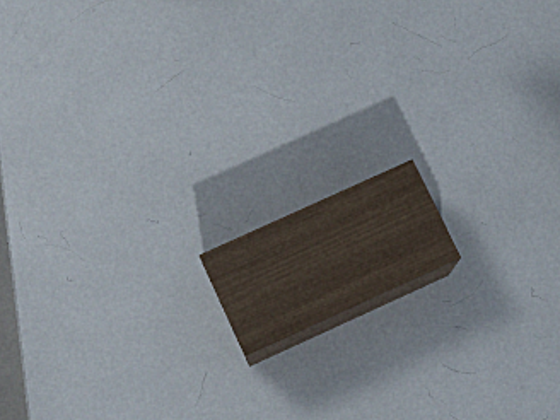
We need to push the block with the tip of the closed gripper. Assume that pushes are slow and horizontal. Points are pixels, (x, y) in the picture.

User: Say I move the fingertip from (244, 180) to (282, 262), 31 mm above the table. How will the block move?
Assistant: It slides, and turns counterclockwise by about 15° (seen from above).

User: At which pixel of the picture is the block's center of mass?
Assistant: (328, 265)

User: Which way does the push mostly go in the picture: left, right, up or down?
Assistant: down
